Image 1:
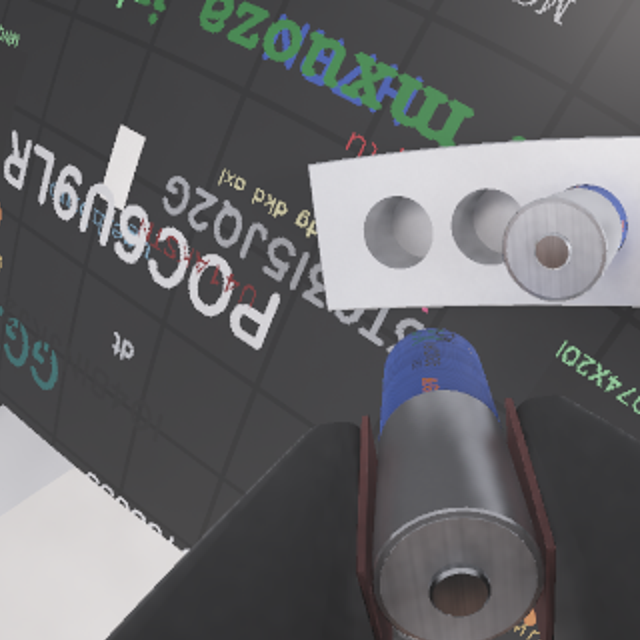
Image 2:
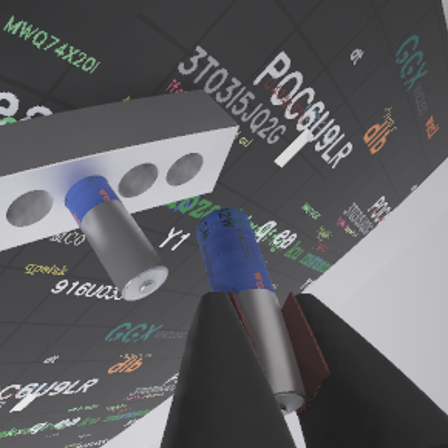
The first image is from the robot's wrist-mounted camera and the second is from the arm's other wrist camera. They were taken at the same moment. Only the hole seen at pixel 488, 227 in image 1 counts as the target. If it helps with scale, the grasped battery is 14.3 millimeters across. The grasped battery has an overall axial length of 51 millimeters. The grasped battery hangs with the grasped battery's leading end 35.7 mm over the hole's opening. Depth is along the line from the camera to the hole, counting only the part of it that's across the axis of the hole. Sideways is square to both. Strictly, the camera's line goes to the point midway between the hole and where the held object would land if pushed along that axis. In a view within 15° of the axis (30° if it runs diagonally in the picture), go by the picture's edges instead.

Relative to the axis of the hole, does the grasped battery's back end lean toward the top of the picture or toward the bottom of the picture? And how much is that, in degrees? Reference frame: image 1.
Down, 1°
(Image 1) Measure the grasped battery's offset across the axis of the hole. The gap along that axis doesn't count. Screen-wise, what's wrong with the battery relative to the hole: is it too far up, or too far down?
It's too far down on the screen.
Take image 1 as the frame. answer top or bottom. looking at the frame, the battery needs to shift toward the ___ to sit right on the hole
top
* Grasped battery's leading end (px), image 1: (432, 374)
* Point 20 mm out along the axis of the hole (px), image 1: (456, 240)
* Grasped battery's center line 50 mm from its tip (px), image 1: (459, 585)
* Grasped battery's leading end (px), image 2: (222, 226)
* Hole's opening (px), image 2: (138, 180)
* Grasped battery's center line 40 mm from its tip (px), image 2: (264, 365)
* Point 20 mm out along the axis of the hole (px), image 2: (172, 226)
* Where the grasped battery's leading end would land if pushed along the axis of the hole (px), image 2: (150, 137)
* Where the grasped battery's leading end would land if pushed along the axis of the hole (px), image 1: (494, 316)
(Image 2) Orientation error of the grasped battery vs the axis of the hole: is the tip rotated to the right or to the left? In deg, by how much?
Right, 15°
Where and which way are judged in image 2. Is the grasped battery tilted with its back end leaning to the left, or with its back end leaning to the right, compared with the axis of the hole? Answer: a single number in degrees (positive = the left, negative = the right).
15
